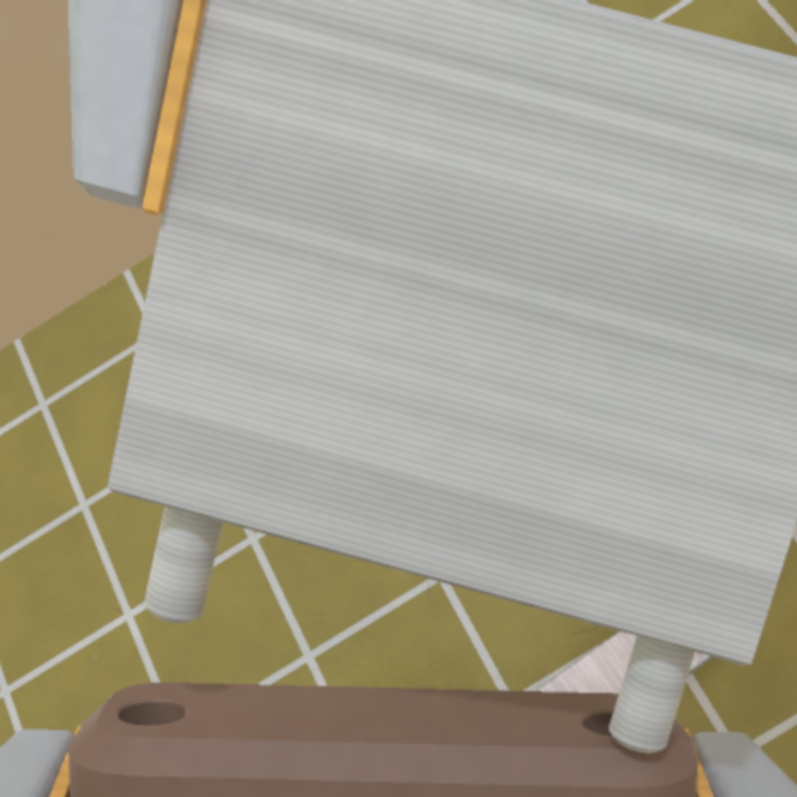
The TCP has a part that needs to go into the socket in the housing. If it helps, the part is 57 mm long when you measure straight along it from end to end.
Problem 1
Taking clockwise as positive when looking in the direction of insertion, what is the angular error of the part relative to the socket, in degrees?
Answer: 6°
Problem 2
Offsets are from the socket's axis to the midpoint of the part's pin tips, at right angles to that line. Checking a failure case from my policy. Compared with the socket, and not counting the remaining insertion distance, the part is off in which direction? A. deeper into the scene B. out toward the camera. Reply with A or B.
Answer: B
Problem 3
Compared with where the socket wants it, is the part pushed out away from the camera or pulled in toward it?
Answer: Pulled in
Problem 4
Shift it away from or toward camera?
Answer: Away
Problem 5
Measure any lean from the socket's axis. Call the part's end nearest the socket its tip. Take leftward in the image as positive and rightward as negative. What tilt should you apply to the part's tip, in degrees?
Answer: -13°
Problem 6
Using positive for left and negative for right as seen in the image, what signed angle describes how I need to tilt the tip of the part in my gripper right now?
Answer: -13°
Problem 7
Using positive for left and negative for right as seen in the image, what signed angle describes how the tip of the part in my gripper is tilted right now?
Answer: 13°
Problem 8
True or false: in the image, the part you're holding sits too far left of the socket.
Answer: False
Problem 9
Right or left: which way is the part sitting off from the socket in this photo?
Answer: right
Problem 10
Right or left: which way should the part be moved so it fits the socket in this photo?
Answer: left
